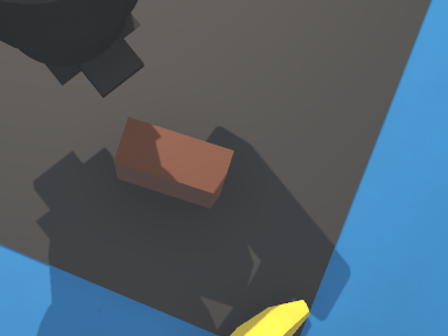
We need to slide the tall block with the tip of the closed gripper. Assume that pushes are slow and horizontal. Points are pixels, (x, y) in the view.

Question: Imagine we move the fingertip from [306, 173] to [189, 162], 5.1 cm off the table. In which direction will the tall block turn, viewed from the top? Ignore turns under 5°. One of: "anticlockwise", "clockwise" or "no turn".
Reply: no turn
